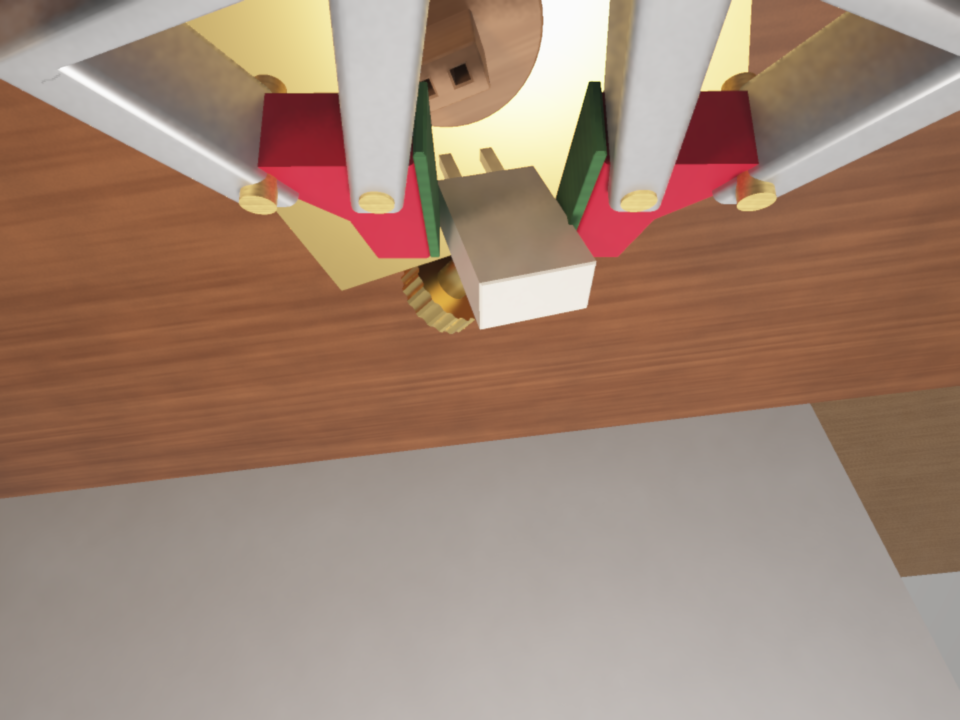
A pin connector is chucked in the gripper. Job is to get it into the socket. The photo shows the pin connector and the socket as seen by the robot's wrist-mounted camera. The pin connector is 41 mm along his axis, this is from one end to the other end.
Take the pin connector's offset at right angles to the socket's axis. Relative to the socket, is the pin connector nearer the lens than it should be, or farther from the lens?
Farther
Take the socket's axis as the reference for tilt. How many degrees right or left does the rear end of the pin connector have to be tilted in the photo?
12° left.
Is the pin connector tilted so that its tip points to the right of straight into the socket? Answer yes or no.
no
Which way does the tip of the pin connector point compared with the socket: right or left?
Left
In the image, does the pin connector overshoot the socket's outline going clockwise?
Yes.
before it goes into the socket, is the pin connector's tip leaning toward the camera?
no
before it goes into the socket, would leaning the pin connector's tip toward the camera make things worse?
no
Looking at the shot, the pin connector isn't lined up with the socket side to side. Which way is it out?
Right
